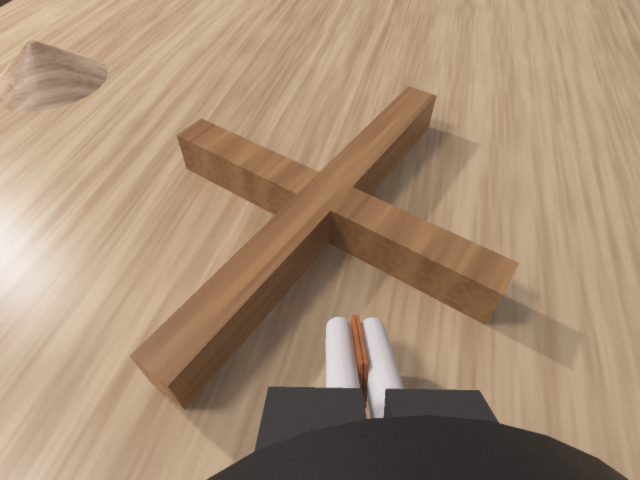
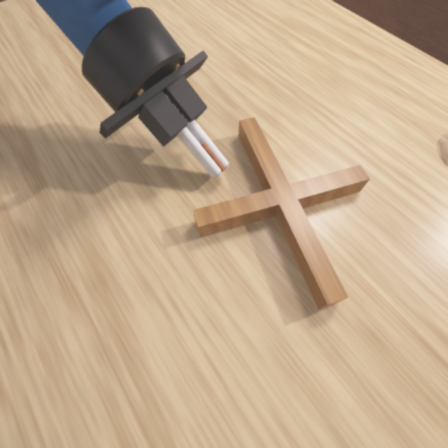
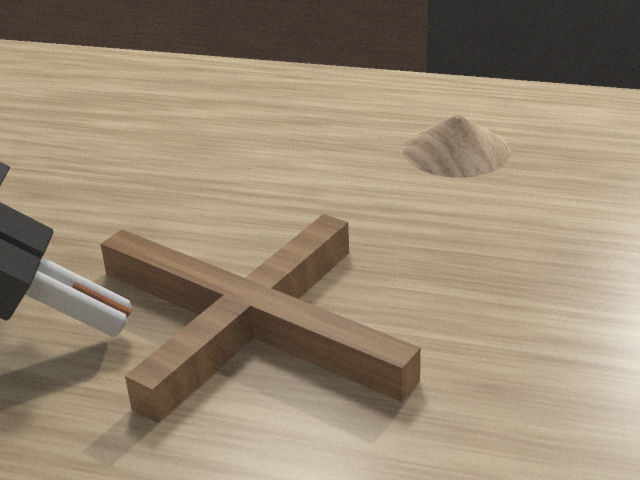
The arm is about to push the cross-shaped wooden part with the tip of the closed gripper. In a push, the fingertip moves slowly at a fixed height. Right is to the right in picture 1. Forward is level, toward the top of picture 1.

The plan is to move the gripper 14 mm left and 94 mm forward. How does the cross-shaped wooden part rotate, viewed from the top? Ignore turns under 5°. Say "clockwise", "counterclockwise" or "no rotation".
no rotation

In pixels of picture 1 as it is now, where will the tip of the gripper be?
[310, 136]

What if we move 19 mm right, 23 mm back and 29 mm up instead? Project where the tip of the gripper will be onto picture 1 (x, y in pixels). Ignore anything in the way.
[467, 370]

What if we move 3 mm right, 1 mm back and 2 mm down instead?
[363, 338]

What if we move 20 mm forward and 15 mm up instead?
[354, 246]

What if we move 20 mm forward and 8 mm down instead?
[349, 291]
